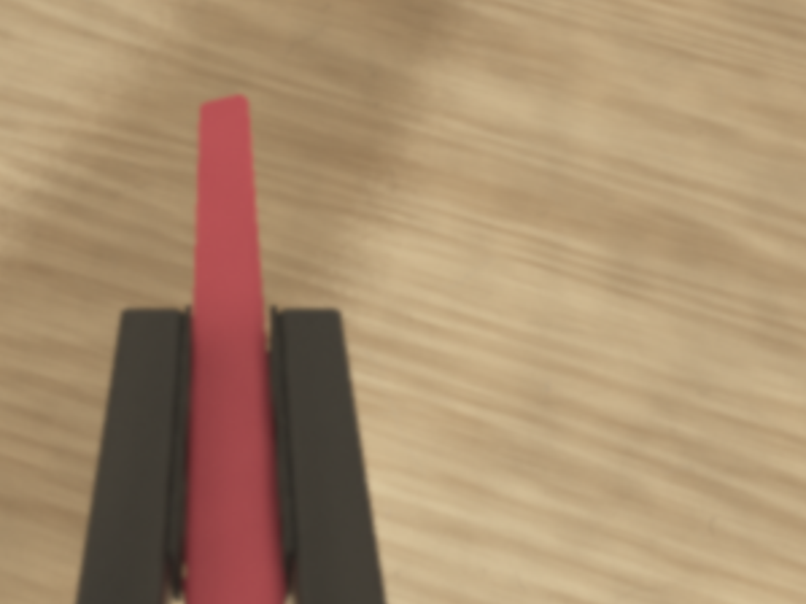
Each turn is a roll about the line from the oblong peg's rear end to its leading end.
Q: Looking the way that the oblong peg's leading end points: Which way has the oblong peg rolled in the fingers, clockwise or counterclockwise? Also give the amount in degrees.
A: counterclockwise, 15°

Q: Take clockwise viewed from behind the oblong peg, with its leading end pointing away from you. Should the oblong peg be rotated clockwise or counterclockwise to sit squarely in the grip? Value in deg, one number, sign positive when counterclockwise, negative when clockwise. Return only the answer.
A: -15
